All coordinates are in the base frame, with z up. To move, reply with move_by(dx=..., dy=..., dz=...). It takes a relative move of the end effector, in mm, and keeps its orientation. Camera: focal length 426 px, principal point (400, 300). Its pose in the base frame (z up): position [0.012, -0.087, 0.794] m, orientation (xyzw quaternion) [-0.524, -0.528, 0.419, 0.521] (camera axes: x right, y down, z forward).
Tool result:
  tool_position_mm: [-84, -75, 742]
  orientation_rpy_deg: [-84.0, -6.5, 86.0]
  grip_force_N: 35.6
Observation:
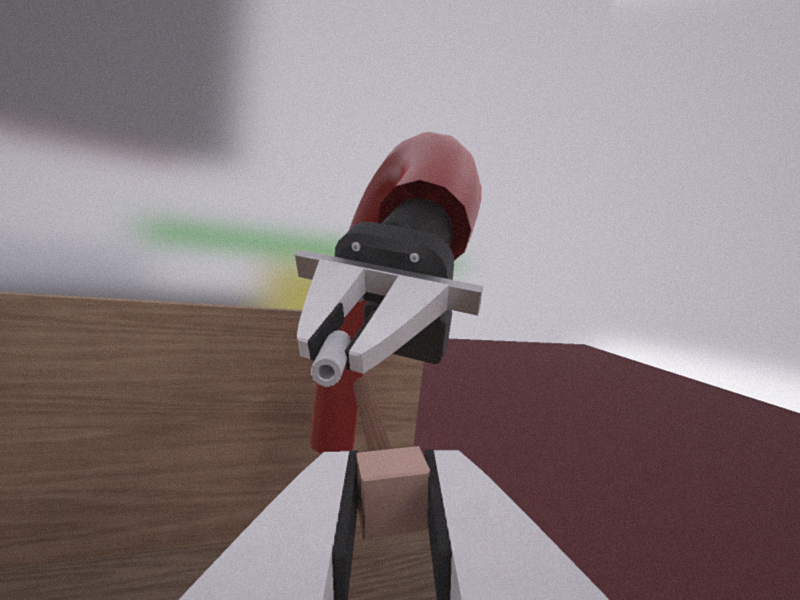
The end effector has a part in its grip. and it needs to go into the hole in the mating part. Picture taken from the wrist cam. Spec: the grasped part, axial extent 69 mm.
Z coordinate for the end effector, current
742
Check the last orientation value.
[-84.0, -6.5, 86.0]
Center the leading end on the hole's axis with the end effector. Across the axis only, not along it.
move_by(dx=-1, dy=-15, dz=-2)
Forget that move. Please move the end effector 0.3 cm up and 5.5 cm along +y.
move_by(dx=0, dy=55, dz=3)
